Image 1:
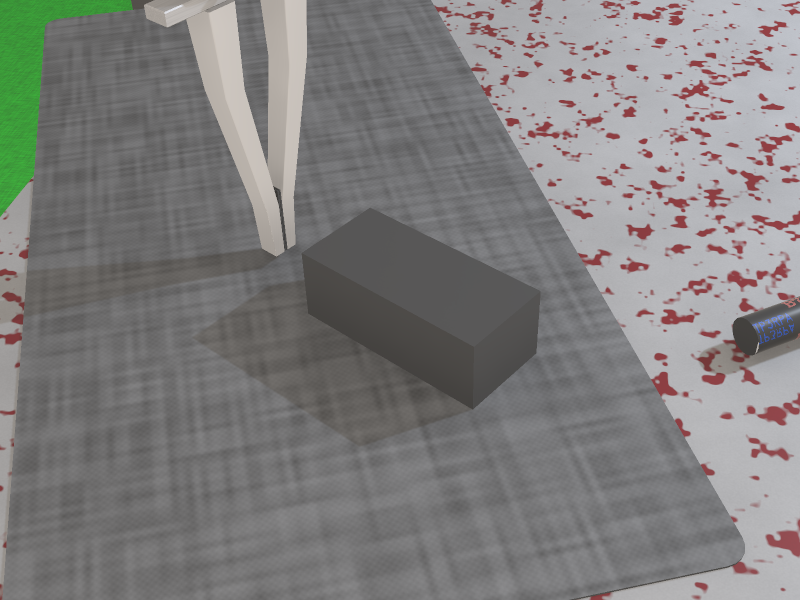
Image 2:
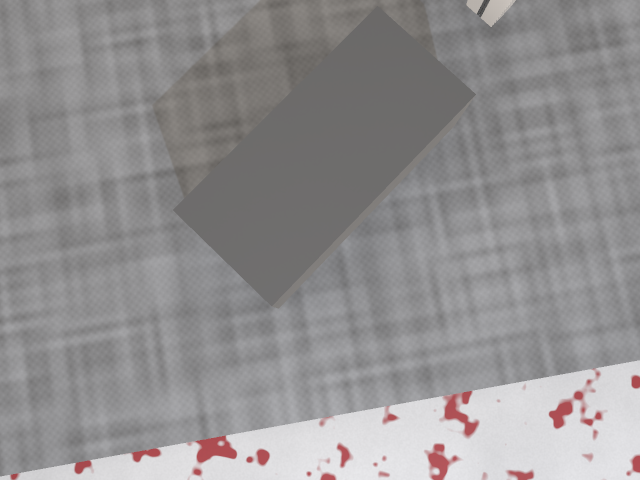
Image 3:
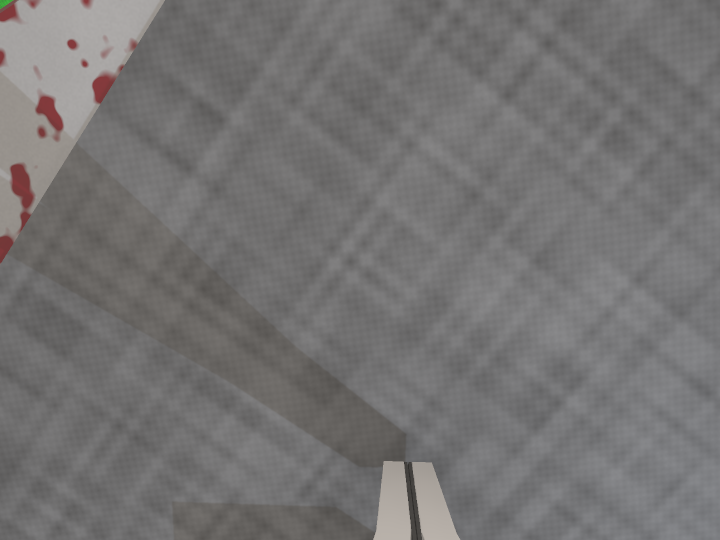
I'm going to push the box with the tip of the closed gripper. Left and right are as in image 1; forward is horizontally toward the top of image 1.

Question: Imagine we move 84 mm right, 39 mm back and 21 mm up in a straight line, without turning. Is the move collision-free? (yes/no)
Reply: no
